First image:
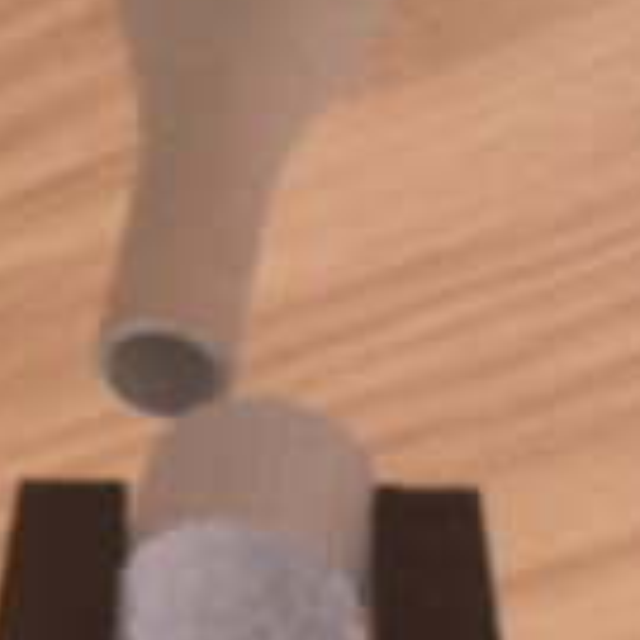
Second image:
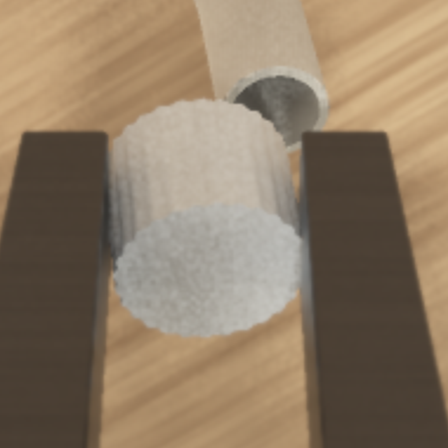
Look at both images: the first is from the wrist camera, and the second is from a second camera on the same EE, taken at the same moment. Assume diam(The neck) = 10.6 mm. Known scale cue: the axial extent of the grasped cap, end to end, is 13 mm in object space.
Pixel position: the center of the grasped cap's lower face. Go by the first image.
[262, 487]

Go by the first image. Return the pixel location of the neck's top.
[162, 375]

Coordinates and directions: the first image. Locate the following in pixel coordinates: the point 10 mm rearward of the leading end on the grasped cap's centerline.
[244, 583]

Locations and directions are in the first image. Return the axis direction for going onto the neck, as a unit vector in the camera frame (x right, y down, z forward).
[0.11, -0.79, 0.61]

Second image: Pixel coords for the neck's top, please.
[275, 113]

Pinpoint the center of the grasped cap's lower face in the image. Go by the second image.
[195, 167]

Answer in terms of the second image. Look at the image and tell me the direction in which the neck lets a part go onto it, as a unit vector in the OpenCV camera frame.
[-0.11, -0.54, 0.84]

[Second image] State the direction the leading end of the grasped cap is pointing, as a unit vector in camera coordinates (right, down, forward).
[-0.11, -0.63, 0.77]

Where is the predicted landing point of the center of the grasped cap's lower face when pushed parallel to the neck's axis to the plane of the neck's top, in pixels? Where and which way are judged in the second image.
[185, 109]

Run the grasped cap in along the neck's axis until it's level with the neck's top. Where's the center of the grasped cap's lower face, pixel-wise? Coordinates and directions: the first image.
[277, 398]

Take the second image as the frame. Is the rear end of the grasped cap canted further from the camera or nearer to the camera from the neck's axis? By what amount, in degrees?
Further, 6.3 degrees

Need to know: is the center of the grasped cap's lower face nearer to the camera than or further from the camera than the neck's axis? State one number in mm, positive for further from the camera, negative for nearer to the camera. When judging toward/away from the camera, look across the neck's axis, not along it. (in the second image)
-2.6

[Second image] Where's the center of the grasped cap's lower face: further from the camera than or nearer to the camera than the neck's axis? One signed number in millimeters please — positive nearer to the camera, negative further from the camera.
+2.6

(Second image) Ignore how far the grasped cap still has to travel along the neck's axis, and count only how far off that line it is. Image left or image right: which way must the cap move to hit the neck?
Image right

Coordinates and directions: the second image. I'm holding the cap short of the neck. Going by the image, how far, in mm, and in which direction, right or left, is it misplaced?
8.2 mm, left
